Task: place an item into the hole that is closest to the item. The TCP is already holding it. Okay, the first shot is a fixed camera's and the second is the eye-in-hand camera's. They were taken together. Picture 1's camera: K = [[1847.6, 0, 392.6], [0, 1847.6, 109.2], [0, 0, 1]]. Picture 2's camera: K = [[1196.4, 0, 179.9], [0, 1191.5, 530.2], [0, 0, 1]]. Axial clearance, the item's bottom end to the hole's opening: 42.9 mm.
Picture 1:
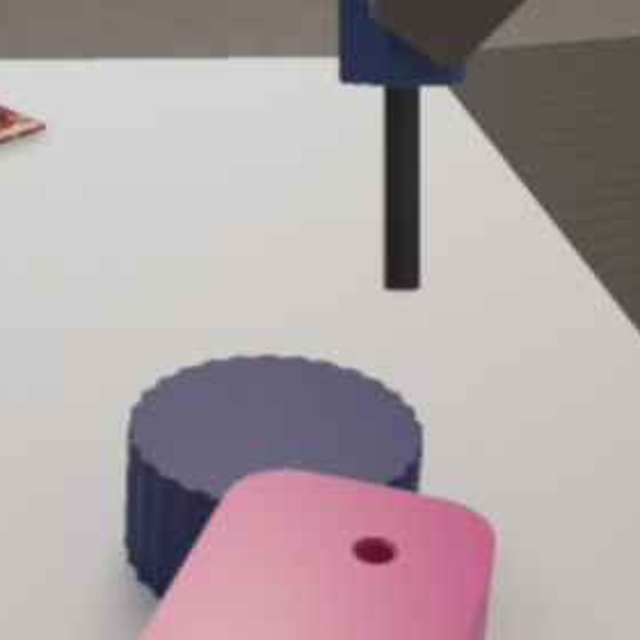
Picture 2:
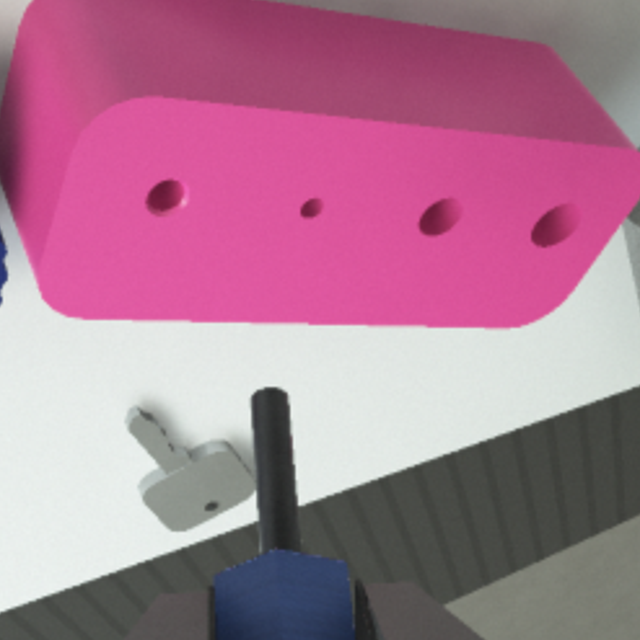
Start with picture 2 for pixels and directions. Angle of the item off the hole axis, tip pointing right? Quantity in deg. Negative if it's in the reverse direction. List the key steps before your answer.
Tip at (269, 399)
30 mm back along its center line: (284, 596)
If it were straight, that would be at (356, 580)
The difference has a component of 72.0 px left
At about 8.42 px/mm, that's 72.0 / 8.42 = 8.6 mm
Its back end leans asin(8.6 / 30) = 17° that way, so its tip points right
Final answer: 17

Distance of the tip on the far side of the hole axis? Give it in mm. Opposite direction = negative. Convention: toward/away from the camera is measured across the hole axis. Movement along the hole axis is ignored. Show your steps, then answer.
Picture 2: tip at (269, 399), hole at (167, 198)
Picture 1: tip at (401, 288), hole at (375, 550)
Let g be the gap along the axis, d the offset away from picture 2's camera, and s the offset to the right in picture 2
s ≈ 0.7 mm
In picture 2 it looks 29.0 mm out along the axis: 0.68 g + 0.74 d = 29.0
In picture 1 it looks 35.3 mm out along the axis: 0.83 g - 0.26 d - 0.5 s = 35.3
Solving: g = 42.9 mm, d = -0.2 mm
Final answer: -0.2

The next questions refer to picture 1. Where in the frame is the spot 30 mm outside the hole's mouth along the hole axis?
(391, 369)

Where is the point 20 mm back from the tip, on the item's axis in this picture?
(401, 143)

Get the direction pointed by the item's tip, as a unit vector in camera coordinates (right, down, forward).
[0.00, 1.00, 0.08]

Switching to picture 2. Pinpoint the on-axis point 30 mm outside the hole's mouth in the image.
(232, 334)

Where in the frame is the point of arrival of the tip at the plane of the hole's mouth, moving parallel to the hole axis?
(171, 195)

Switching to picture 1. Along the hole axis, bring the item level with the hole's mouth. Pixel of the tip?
(377, 553)
